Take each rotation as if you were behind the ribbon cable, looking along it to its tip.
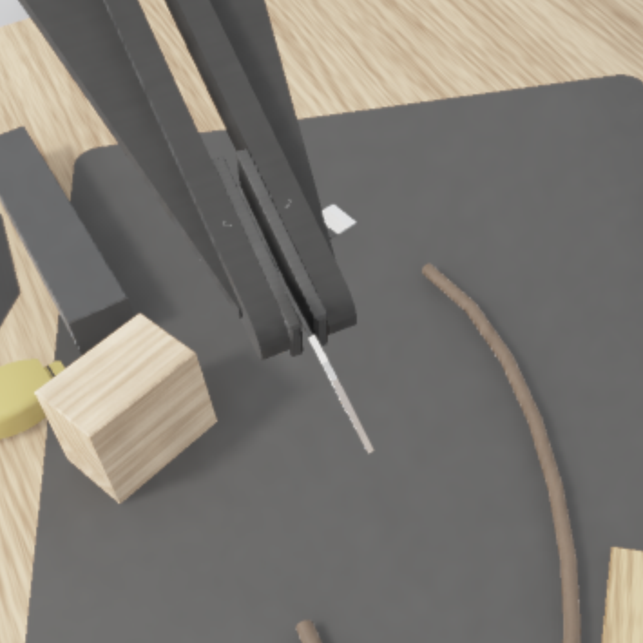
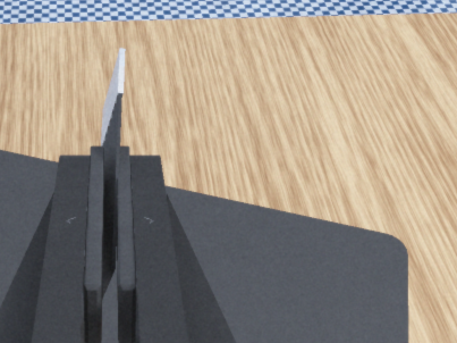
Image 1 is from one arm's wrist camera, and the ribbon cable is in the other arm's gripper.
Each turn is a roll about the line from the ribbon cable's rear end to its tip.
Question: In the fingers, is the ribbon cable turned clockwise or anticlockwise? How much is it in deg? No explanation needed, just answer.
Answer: 11° clockwise
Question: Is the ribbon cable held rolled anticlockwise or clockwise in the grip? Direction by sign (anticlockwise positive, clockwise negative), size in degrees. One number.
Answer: -11
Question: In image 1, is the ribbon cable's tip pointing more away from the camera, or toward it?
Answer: toward
